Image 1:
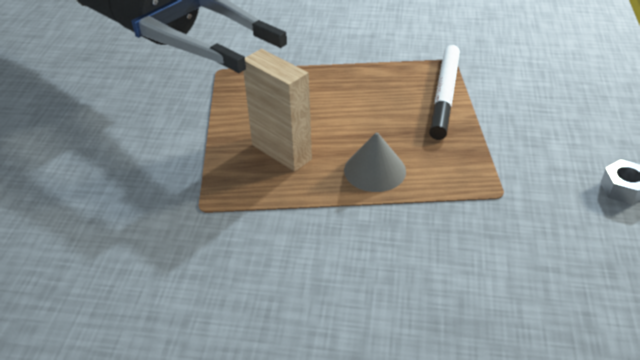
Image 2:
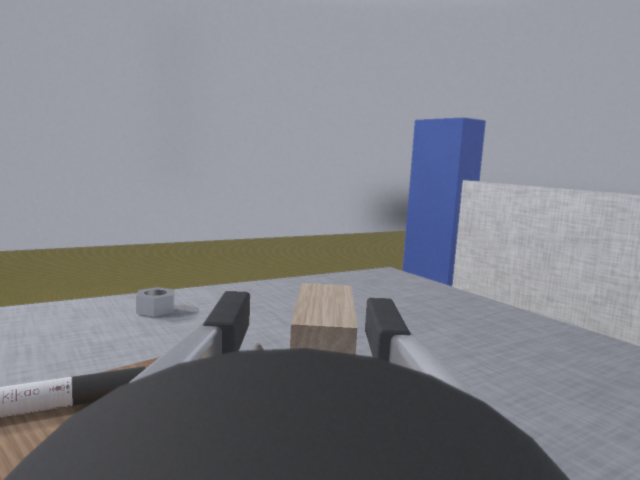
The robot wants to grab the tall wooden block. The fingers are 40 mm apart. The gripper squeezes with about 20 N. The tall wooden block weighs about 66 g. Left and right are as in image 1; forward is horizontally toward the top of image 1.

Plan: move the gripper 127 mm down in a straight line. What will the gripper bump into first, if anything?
The table
